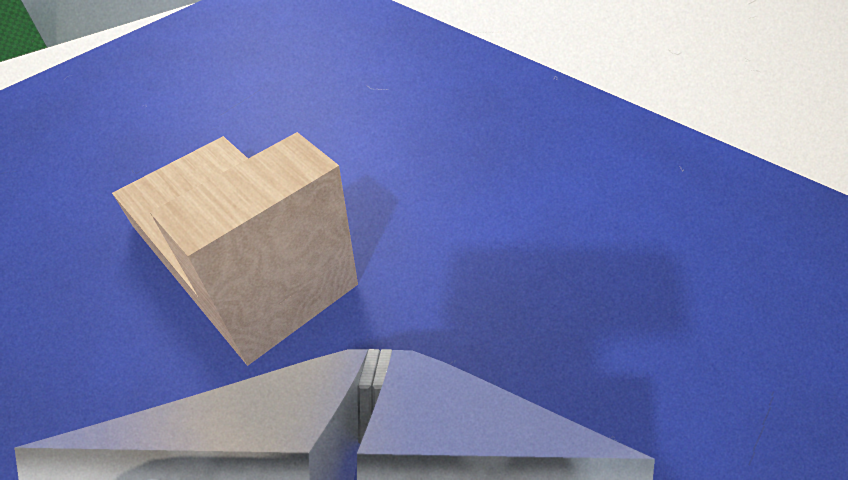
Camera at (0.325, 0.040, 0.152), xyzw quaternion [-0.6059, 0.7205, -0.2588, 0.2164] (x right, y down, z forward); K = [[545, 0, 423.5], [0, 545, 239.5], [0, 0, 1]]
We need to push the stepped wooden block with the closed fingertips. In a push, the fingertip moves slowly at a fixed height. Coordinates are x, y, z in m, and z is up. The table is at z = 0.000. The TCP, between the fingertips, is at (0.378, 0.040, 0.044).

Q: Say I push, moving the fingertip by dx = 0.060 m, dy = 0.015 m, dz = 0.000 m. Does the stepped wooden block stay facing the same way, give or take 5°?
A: No.

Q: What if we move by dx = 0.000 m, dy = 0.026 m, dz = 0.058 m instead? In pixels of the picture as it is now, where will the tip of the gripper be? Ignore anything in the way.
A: (146, 202)
